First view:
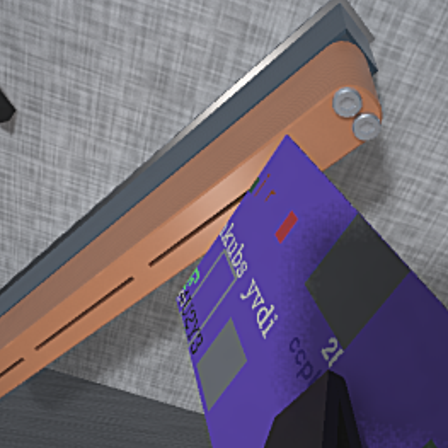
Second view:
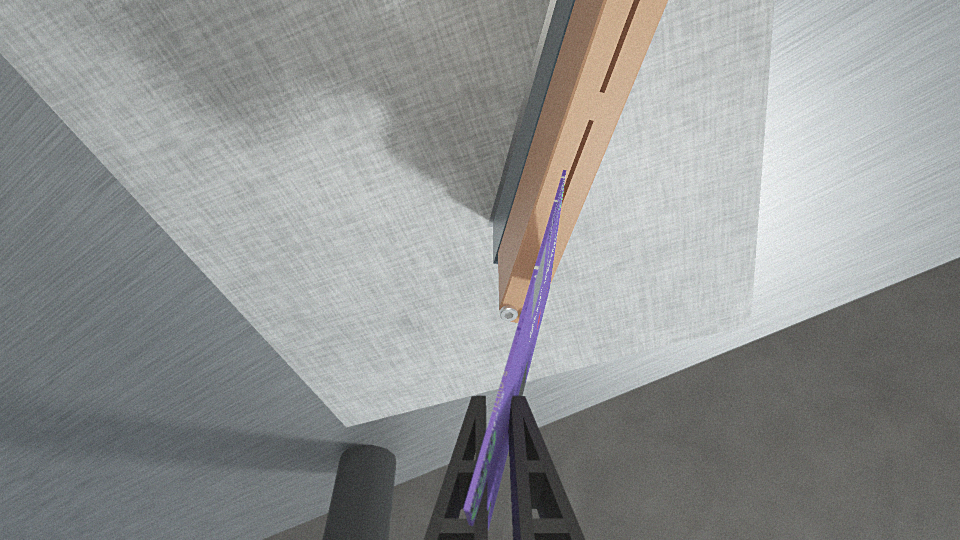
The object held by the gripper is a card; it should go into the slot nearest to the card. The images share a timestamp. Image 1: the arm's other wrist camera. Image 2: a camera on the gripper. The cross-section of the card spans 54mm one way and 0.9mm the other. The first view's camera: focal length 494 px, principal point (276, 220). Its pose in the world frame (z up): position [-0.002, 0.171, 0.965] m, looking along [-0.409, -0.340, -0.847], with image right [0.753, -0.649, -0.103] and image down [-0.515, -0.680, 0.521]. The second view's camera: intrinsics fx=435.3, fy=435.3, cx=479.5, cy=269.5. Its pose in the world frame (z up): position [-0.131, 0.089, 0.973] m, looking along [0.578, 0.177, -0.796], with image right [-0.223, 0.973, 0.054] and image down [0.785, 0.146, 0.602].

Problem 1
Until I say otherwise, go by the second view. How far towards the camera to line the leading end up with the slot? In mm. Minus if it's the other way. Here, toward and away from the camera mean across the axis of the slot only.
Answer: +7.1
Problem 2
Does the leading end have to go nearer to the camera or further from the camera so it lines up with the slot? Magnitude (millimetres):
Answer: Nearer, 7.1 mm
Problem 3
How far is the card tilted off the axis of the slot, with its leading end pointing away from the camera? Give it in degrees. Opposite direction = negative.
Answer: -9
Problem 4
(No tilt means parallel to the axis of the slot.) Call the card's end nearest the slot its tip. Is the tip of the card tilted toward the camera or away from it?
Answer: toward
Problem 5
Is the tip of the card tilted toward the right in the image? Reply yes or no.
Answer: yes
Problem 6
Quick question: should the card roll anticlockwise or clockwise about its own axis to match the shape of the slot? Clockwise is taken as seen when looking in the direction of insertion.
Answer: Clockwise
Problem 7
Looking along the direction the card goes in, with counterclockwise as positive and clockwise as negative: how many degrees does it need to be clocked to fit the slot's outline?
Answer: -13°
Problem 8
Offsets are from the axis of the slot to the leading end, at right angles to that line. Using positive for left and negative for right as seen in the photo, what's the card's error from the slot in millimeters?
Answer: +4.2 mm
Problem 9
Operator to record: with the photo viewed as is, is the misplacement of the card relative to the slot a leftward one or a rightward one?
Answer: Leftward
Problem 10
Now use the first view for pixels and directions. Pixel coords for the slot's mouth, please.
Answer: (212, 219)
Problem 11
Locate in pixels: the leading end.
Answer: (229, 221)
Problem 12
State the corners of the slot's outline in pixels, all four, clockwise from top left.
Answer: (149, 262), (282, 164), (286, 168), (153, 265)
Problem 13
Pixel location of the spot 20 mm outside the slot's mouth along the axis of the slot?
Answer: (199, 265)
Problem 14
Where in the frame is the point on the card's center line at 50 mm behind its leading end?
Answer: (296, 363)
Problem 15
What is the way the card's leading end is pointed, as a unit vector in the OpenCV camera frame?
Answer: [-0.32, -0.51, 0.80]
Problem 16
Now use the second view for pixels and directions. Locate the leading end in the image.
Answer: (555, 238)
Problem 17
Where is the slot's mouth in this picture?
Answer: (560, 203)
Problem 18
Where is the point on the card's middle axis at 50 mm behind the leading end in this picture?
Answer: (517, 378)
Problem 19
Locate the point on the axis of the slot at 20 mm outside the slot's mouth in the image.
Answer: (569, 235)
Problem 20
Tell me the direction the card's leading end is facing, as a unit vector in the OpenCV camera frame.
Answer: [0.29, -0.75, 0.60]
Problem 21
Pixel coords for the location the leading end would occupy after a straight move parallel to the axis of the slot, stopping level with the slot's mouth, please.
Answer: (552, 224)
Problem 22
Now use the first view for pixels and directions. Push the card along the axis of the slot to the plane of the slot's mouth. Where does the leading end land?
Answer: (233, 203)
